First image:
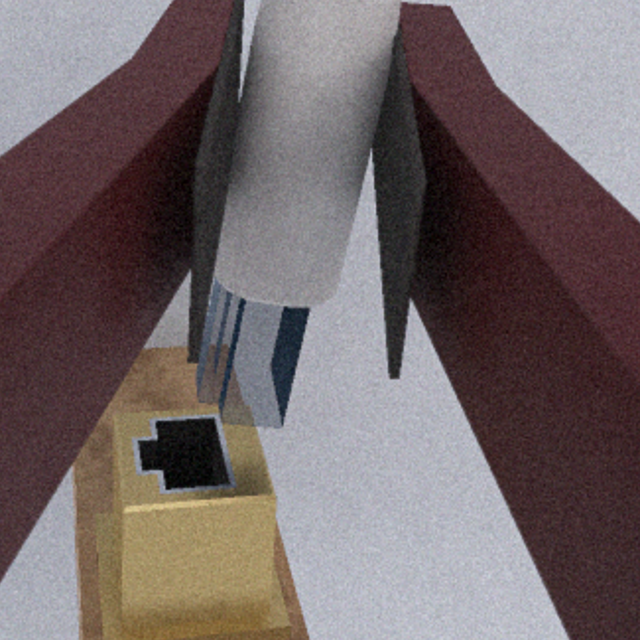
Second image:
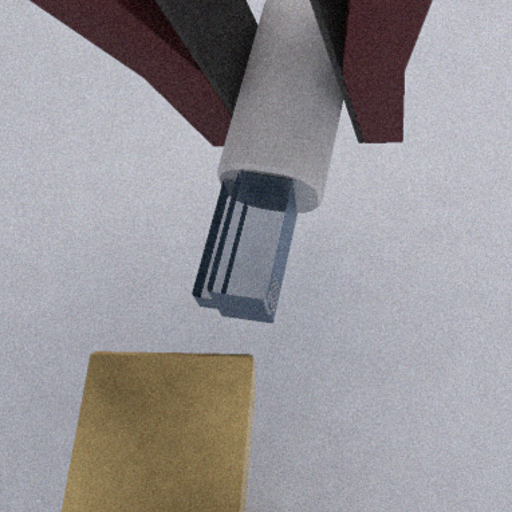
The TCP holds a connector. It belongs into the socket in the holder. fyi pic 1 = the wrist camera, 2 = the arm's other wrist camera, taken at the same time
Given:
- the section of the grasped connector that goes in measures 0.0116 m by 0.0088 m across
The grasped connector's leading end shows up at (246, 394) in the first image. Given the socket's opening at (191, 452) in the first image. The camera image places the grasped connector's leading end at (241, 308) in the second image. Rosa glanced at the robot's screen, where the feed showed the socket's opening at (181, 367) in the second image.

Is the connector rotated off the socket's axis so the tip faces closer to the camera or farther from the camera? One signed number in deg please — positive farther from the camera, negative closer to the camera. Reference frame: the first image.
-0.7
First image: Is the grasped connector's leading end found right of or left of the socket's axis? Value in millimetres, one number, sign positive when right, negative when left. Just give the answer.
5.7
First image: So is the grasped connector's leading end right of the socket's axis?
Yes
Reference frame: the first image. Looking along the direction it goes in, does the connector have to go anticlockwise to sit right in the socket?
Yes
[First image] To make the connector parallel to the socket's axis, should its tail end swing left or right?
Left
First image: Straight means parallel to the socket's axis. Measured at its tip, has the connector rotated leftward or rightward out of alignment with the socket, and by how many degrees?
Leftward, 7.9°
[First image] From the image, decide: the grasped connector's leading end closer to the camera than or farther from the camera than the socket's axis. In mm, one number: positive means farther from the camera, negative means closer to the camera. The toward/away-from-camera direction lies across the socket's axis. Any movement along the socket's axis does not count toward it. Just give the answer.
1.1
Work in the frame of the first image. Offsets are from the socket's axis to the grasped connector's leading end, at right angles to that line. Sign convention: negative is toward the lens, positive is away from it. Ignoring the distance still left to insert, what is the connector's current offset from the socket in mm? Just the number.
1.1
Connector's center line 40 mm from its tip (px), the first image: (321, 47)
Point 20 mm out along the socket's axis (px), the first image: (196, 292)
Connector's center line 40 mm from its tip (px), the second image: (308, 31)
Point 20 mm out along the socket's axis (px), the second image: (203, 201)
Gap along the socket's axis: 6.9 mm
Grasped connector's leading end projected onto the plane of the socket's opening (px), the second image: (235, 368)
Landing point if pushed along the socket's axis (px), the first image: (243, 447)
